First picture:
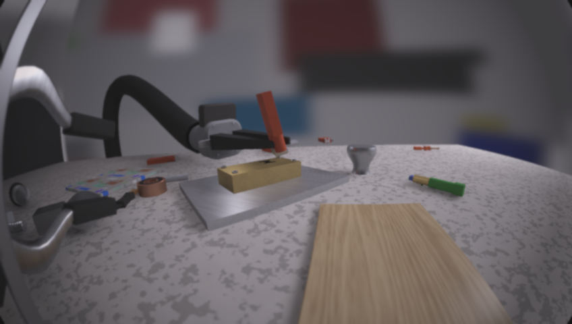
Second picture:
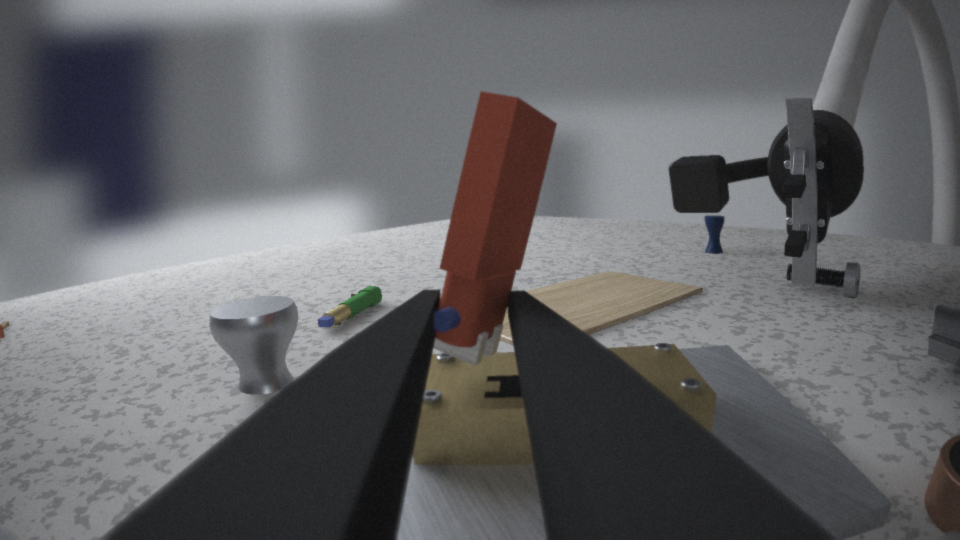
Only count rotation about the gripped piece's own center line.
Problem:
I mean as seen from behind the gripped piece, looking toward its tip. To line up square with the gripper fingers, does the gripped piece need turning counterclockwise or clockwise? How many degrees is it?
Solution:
counterclockwise, 26 deg
